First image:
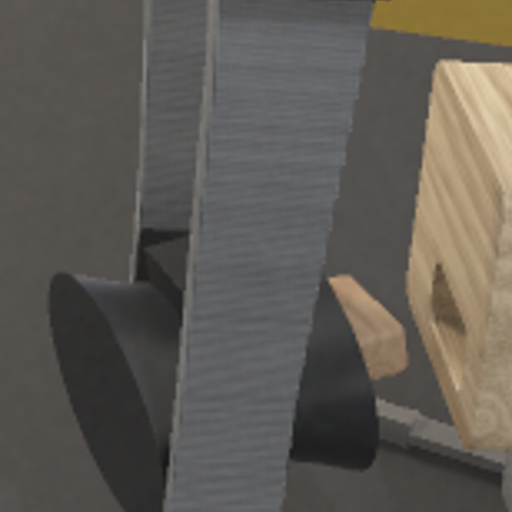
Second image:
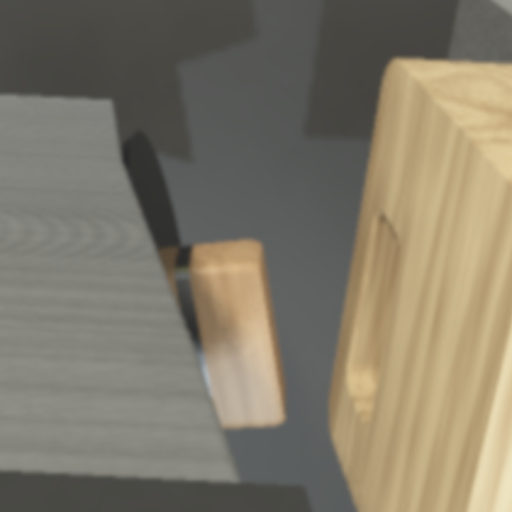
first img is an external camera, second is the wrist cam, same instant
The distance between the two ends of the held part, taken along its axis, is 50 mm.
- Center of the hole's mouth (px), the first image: (447, 325)
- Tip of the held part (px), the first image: (377, 320)
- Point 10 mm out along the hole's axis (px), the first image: (391, 323)
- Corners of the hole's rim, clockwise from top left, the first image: (436, 258), (468, 335), (459, 394), (429, 315)
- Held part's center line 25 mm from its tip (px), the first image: (243, 359)
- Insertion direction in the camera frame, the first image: [0.99, 0.05, 0.09]
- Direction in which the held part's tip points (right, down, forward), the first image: [0.94, -0.22, 0.27]
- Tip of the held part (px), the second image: (273, 331)
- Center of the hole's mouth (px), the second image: (371, 317)
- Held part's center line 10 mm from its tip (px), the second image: (196, 337)
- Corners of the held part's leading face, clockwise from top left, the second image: (261, 240), (286, 391), (284, 424), (259, 266)
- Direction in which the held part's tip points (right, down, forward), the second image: [0.95, -0.12, -0.28]
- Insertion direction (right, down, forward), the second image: [1.00, 0.05, 0.00]
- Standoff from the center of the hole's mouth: 12.9 mm
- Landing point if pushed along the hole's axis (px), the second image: (372, 337)
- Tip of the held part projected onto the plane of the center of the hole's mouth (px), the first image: (451, 322)
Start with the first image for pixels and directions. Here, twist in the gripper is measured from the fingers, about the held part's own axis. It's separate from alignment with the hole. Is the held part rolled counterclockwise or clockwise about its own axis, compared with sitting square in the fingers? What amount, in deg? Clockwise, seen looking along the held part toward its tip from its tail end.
1° counterclockwise
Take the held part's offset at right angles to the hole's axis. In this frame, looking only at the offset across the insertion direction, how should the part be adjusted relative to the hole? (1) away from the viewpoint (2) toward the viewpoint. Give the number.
1
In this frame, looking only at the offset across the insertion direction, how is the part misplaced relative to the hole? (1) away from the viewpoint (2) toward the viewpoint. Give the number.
2
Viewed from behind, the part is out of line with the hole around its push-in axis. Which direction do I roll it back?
Clockwise
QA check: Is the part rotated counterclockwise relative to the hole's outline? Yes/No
Yes
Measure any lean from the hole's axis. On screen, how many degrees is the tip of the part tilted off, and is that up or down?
17°, up
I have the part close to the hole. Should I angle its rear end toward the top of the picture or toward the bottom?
Top
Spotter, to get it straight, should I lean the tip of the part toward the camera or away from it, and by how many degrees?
Toward the camera, 8°
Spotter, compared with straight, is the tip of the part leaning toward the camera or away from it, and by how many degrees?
Away from the camera, 8°
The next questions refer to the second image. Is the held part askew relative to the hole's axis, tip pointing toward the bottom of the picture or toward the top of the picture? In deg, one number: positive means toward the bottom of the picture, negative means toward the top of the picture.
-7
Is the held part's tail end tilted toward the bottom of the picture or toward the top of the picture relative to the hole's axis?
Down
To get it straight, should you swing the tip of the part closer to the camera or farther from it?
farther
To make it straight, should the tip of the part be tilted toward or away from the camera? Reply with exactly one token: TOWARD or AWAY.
AWAY
